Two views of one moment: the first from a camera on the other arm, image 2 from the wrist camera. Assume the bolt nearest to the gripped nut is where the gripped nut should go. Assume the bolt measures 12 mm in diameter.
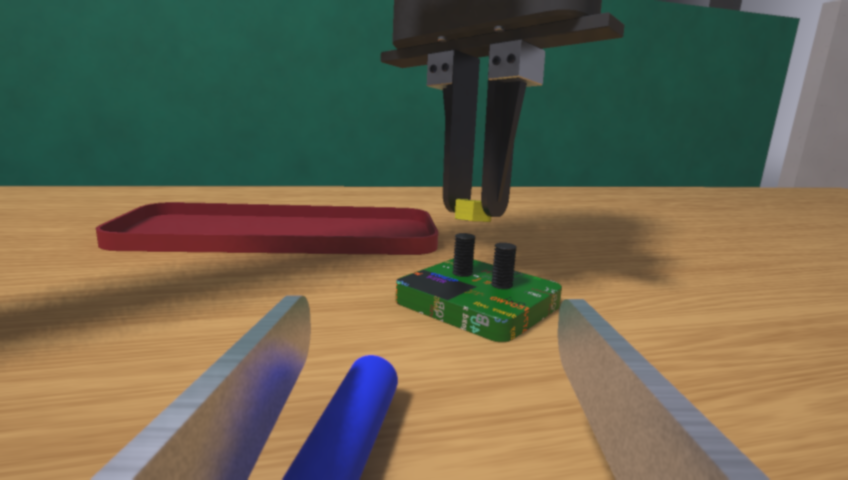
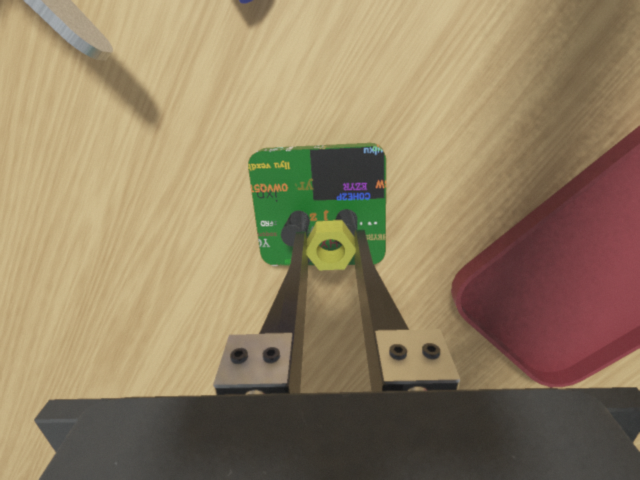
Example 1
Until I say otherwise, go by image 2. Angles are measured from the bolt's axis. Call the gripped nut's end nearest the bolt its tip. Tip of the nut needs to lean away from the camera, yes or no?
Yes
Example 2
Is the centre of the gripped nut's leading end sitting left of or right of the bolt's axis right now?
Left
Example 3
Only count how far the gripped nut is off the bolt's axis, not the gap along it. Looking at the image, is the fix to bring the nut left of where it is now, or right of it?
The fix is to bring it right.
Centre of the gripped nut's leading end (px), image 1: (473, 219)
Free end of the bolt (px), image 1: (465, 235)
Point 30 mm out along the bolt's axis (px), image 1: (469, 181)
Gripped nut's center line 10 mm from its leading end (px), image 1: (474, 201)
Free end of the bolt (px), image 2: (344, 235)
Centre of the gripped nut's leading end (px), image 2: (330, 239)
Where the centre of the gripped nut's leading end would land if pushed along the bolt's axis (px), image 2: (332, 230)
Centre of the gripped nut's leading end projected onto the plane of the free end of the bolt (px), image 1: (471, 238)
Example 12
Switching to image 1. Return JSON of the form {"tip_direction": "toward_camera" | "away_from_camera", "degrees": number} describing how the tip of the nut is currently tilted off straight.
{"tip_direction": "toward_camera", "degrees": 9}
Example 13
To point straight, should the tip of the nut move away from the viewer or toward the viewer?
away
